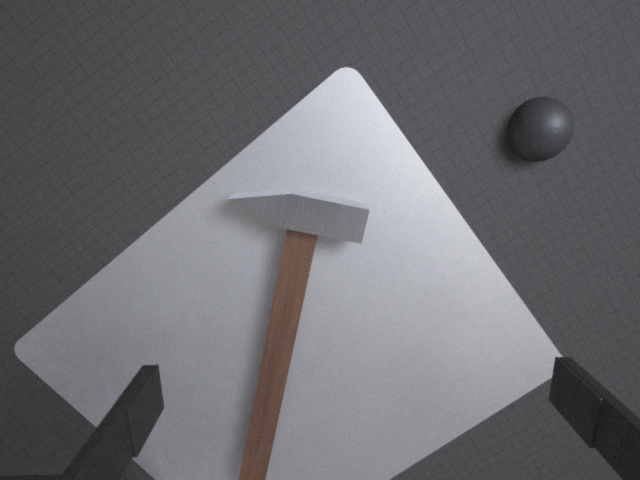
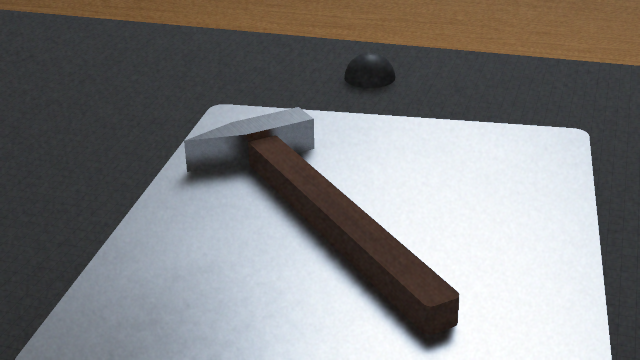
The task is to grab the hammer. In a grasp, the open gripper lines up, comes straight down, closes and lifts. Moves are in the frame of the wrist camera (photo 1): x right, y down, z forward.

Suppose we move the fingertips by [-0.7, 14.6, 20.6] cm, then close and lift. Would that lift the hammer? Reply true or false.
false

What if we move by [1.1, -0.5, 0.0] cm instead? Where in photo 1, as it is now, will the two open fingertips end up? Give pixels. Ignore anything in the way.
[201, 366] and [591, 358]

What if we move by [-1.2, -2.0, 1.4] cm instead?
[141, 303] and [486, 296]

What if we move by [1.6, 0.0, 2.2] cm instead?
[236, 361] and [561, 355]

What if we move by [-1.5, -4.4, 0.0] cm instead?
[108, 223] and [497, 217]
